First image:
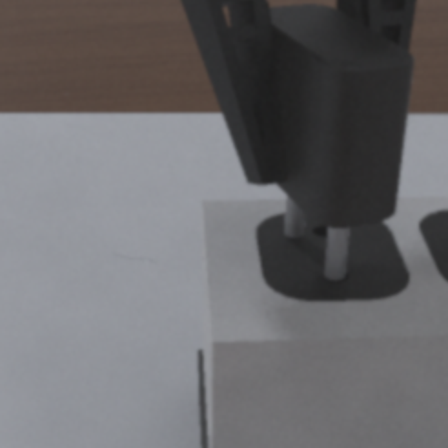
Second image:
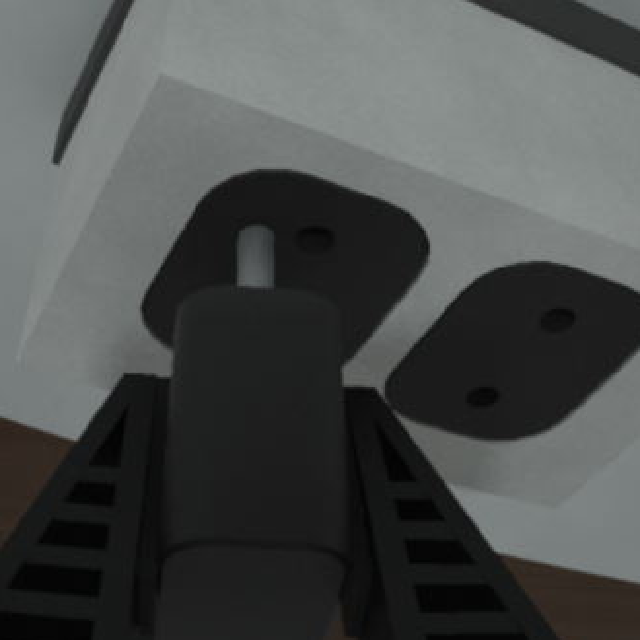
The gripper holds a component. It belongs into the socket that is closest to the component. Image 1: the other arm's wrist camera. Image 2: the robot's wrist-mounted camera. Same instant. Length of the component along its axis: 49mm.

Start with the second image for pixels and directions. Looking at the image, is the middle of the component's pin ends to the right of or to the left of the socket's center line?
Left

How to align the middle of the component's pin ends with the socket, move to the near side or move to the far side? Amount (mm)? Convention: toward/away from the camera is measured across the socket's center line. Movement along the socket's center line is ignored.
Far side, 0.4 mm

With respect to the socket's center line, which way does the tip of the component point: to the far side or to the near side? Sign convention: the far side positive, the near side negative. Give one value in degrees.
0

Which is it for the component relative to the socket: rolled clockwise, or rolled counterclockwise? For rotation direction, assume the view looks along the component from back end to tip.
Counterclockwise

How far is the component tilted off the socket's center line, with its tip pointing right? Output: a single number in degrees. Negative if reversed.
-1
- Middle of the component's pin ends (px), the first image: [313, 255]
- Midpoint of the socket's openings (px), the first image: [330, 252]
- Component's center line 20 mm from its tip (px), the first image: [320, 170]
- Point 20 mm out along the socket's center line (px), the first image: [335, 168]
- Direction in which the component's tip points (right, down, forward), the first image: [-0.05, 0.86, 0.51]
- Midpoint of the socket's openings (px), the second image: [281, 286]
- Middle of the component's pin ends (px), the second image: [250, 285]
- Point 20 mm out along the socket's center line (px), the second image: [279, 411]
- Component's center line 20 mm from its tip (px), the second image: [248, 411]
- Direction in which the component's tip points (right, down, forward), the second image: [0.04, -0.63, 0.77]
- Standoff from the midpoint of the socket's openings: 0.2 mm
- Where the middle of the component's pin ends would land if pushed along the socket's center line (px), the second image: [250, 284]
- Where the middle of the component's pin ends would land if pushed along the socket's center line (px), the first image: [313, 256]
